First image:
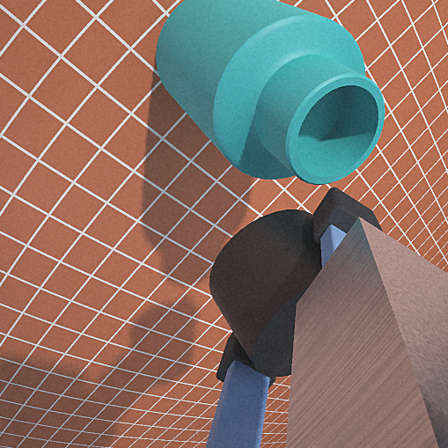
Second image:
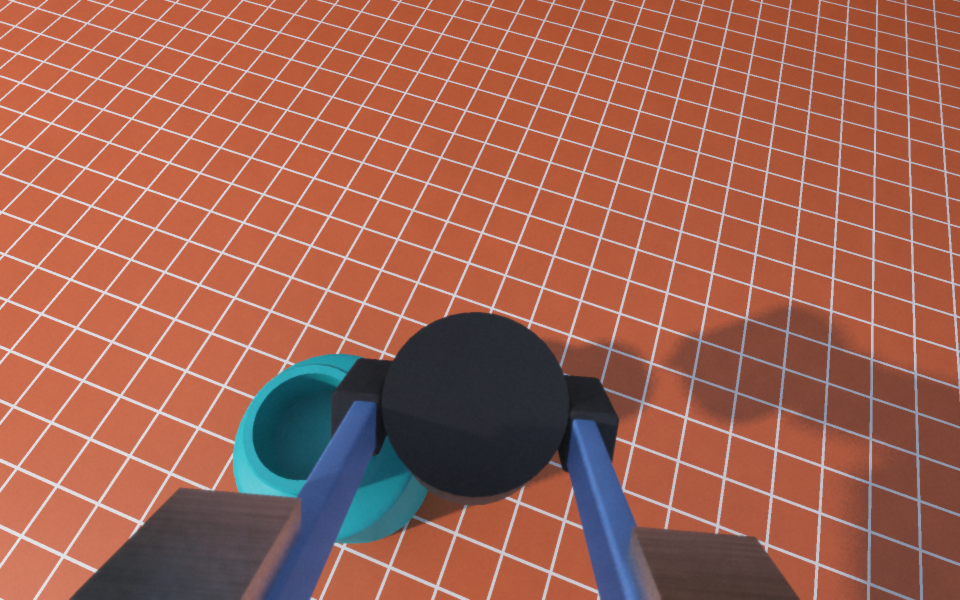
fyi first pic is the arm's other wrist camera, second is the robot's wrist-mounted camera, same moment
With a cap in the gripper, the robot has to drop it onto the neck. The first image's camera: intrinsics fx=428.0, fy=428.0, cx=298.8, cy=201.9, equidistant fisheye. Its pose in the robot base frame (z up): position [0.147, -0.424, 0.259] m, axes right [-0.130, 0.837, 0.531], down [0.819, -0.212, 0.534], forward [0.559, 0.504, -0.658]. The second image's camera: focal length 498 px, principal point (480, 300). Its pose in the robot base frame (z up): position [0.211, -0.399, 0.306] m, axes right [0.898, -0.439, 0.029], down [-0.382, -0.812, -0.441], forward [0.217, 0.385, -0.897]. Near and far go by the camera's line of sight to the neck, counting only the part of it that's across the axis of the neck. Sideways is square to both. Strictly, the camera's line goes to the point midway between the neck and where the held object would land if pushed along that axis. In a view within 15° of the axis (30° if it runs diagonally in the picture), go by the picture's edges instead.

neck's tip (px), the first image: (340, 132)
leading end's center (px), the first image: (270, 264)
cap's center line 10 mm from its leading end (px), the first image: (289, 289)
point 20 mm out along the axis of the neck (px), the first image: (395, 172)
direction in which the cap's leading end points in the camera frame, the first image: [-0.52, -0.53, 0.67]
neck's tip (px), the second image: (307, 424)
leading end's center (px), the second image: (473, 423)
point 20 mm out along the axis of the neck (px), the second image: (278, 402)
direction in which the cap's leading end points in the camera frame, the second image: [-0.03, 0.43, 0.90]
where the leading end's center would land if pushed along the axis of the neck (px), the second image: (473, 425)
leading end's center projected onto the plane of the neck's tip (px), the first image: (266, 259)

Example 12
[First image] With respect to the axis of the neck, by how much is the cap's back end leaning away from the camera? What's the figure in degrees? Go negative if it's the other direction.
-1

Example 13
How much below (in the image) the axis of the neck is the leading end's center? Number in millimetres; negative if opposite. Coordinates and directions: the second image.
0

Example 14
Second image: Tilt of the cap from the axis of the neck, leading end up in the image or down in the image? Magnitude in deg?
1° up
